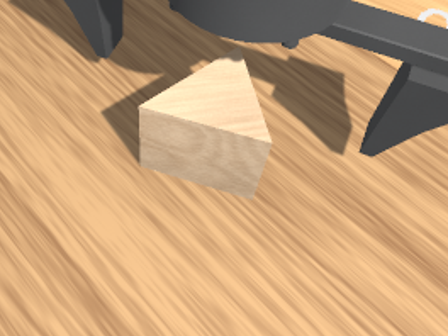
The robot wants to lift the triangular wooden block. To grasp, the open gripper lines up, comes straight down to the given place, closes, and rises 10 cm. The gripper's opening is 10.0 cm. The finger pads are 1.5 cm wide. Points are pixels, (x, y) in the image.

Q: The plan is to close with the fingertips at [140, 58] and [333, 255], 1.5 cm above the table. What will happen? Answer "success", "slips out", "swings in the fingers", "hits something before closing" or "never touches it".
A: success
